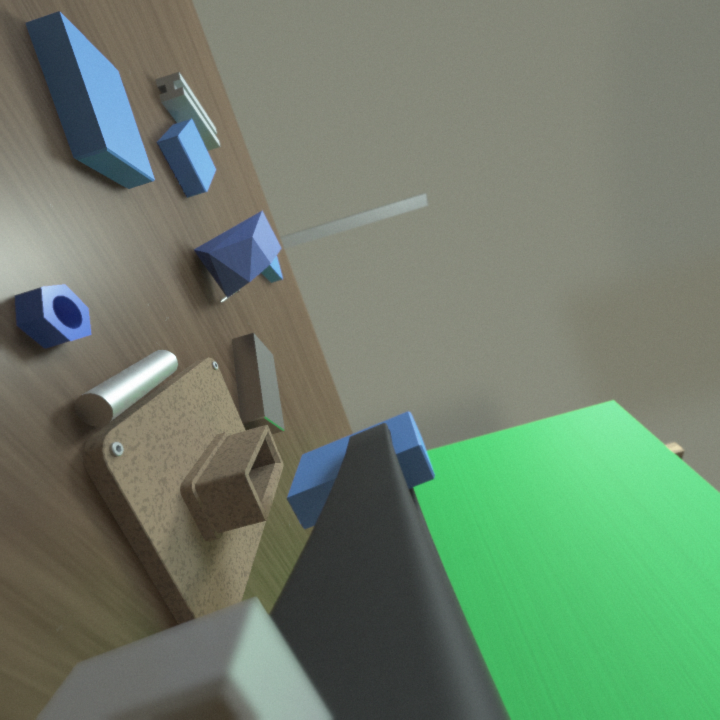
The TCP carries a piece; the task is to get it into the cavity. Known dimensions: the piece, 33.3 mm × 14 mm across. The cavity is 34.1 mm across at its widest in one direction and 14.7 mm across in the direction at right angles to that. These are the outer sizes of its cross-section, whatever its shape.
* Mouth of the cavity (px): (266, 468)
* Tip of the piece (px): (301, 489)
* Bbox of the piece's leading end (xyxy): [286, 457, 313, 527]
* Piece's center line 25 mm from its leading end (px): (359, 466)
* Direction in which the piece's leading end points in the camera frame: [-0.92, 0.39, 0.10]
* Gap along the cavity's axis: 17.9 mm
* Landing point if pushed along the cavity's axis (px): (258, 500)
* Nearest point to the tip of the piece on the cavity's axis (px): (305, 457)
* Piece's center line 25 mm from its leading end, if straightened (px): (362, 472)
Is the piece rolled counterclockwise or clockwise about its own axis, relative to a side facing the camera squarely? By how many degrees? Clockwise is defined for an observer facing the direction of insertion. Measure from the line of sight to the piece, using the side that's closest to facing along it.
25° counterclockwise
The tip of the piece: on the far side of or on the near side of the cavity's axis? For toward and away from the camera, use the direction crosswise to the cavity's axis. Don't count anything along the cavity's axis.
Near side
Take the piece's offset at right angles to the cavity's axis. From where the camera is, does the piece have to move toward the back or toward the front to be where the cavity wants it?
back
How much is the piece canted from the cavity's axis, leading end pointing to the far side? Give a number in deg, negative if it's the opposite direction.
+4
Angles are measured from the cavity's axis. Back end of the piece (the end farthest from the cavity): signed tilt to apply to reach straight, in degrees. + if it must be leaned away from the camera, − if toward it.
4°
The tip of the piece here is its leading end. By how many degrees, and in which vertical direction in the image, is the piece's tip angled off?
7° down
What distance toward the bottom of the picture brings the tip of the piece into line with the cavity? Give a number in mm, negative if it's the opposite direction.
-12.1
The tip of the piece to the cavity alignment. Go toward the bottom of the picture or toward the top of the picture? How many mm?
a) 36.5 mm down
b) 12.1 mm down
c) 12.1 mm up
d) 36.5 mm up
c
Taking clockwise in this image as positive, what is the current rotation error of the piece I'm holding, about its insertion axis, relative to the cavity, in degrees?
+4°
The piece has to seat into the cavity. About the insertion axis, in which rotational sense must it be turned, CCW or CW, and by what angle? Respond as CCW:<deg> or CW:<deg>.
CCW:4
